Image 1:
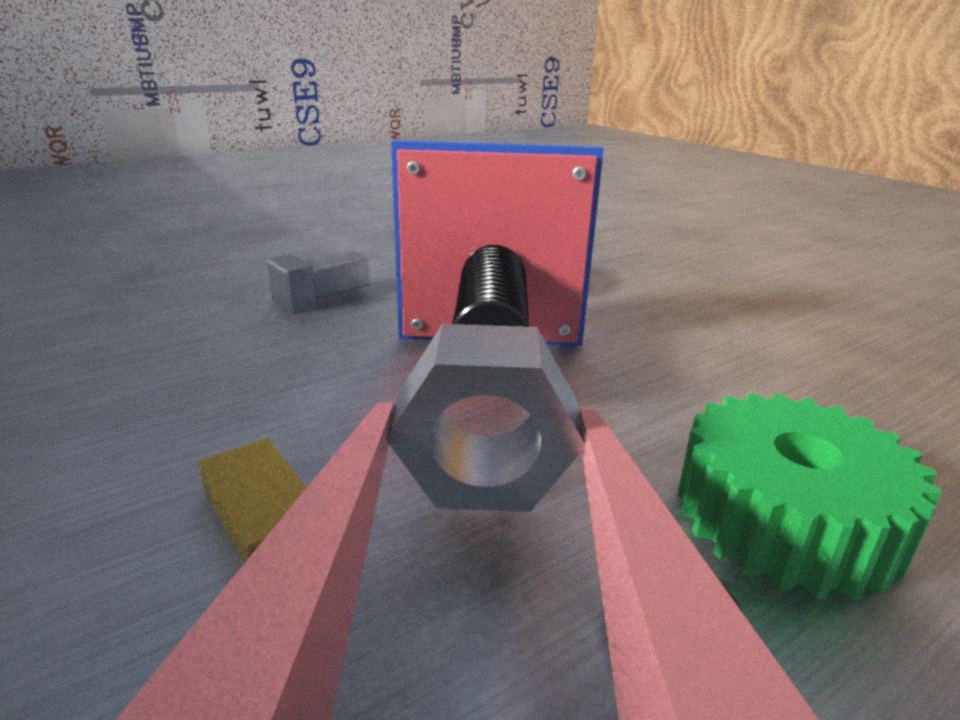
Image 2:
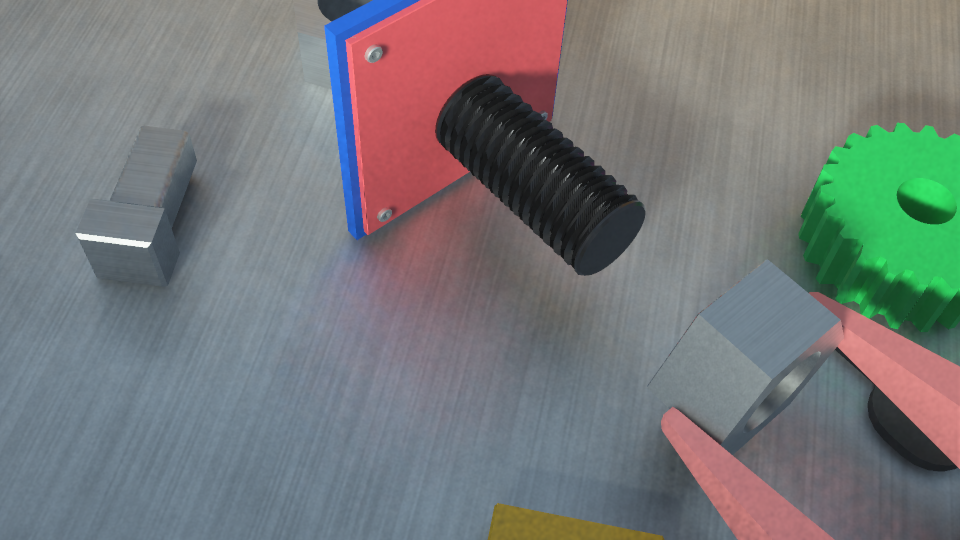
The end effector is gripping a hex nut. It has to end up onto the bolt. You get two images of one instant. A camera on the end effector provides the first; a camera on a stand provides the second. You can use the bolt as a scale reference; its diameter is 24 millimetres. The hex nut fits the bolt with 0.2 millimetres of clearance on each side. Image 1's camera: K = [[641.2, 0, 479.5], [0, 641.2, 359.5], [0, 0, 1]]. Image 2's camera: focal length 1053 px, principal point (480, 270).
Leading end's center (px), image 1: (487, 395)
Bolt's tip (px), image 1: (490, 338)
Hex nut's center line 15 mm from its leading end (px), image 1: (485, 429)
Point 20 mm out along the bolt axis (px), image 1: (488, 370)
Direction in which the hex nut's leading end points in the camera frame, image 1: [0.03, -0.47, 0.88]
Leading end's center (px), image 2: (713, 331)
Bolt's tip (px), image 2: (613, 241)
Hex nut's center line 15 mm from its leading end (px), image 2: (763, 376)
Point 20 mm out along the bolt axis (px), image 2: (672, 294)
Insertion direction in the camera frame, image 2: [-0.64, -0.64, 0.42]
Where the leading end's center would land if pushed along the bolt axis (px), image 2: (613, 241)
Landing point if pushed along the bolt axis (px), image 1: (490, 338)

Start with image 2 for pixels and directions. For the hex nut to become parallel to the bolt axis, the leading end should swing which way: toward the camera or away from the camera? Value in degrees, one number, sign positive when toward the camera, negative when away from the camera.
-0.5

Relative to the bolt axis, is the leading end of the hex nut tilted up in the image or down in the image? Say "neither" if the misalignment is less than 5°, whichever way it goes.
neither

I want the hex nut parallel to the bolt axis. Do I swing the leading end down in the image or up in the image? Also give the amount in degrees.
Up, 0.4°
